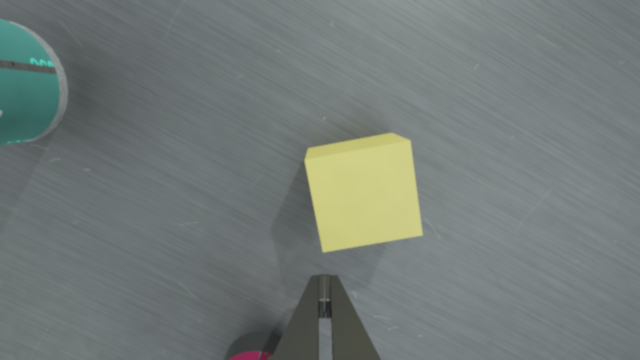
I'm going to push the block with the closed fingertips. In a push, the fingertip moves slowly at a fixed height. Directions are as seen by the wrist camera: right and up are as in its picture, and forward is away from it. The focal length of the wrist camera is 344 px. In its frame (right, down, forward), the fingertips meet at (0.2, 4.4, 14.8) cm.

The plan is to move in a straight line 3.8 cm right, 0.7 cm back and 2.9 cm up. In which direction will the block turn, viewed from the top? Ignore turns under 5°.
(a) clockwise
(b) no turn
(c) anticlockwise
c

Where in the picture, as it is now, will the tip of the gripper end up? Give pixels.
(416, 215)

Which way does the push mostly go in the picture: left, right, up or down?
right

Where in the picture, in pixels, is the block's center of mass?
(360, 187)
